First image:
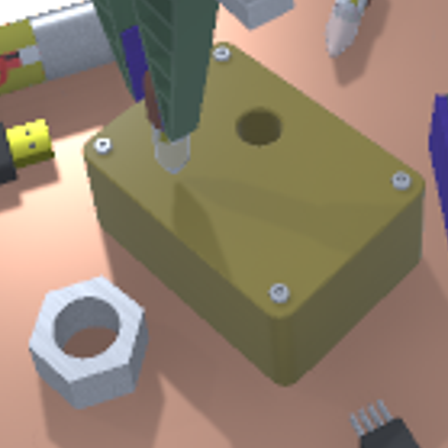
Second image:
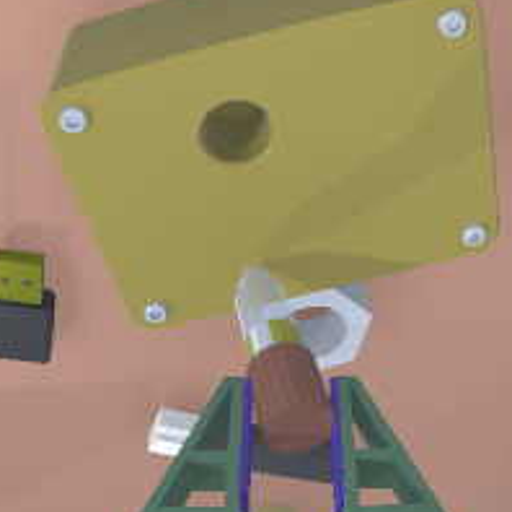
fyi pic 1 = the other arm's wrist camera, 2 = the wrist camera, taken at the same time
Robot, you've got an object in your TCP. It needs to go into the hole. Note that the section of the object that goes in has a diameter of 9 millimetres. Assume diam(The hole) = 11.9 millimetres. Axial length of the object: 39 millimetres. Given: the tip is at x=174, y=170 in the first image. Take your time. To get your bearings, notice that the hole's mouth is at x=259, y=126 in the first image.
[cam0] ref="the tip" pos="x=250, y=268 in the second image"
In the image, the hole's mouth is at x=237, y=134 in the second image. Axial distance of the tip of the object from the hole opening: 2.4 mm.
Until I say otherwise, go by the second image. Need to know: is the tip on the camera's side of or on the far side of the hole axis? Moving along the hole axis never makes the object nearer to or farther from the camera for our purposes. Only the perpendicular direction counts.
Far side
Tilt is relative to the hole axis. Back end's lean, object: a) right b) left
a
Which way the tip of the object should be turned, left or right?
It should be turned to the right.
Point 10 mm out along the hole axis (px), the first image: x=257, y=101
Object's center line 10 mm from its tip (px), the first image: x=172, y=148
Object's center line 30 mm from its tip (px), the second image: x=286, y=387
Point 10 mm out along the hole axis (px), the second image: x=241, y=165
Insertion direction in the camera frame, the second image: [-0.09, -0.61, 0.78]
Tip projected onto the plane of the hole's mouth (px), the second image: x=250, y=260
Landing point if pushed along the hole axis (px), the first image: x=175, y=176
